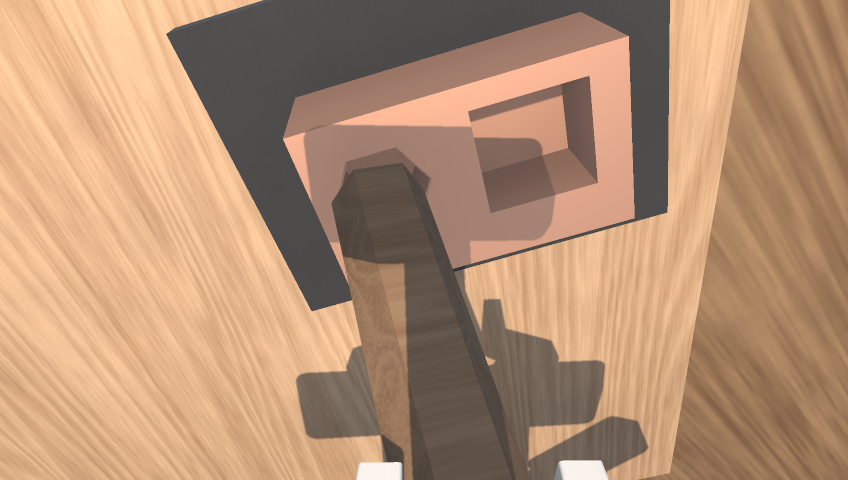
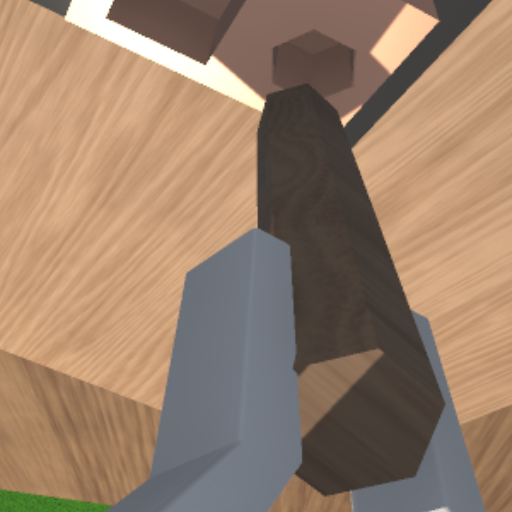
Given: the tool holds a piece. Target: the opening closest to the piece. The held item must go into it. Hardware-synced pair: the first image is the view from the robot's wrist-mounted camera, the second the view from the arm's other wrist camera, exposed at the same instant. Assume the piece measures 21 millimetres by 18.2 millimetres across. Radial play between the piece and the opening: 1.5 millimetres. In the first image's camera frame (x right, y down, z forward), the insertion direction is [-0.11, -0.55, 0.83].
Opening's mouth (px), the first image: [384, 193]
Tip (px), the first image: [378, 195]
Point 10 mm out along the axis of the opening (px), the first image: [386, 213]
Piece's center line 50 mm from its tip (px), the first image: [440, 409]
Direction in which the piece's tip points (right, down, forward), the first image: [-0.26, -0.77, 0.59]
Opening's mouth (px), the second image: [312, 69]
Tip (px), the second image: [296, 121]
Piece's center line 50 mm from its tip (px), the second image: [318, 243]
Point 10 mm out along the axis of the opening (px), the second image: [312, 93]
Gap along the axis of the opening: 1.39 cm
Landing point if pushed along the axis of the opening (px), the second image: [299, 86]
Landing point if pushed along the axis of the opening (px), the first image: [376, 168]

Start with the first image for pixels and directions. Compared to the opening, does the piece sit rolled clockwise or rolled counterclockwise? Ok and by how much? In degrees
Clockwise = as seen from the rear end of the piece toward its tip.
Clockwise, 15°

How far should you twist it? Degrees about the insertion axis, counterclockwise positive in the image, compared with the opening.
+15

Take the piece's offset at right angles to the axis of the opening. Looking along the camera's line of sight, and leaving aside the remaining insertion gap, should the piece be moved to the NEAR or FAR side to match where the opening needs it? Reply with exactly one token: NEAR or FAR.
FAR

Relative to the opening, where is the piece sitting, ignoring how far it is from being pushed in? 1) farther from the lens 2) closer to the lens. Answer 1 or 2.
2

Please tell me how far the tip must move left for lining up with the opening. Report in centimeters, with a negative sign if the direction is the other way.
-0.15

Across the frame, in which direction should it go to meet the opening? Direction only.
right

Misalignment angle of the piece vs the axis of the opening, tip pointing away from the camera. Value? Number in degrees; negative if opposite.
-19

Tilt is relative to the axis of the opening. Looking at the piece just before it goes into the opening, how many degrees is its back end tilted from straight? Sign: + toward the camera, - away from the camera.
-19°

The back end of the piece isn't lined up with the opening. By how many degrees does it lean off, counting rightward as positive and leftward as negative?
+9°

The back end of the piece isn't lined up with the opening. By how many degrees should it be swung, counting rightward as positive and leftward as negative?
-9°
